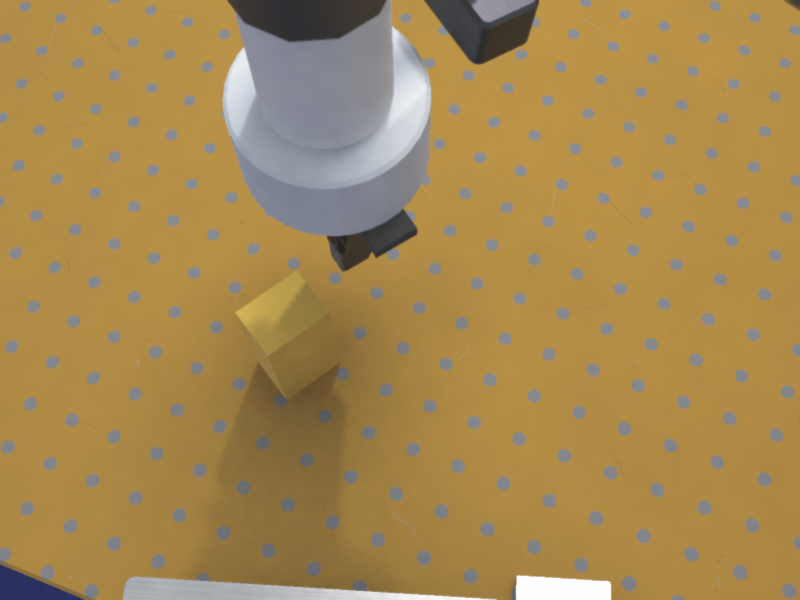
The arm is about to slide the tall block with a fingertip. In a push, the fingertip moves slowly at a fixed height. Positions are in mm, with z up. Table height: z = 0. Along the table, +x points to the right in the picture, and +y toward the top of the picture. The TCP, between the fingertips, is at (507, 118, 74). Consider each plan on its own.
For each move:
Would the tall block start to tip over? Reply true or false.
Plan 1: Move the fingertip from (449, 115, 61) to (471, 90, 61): true
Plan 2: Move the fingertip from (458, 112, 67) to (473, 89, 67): true
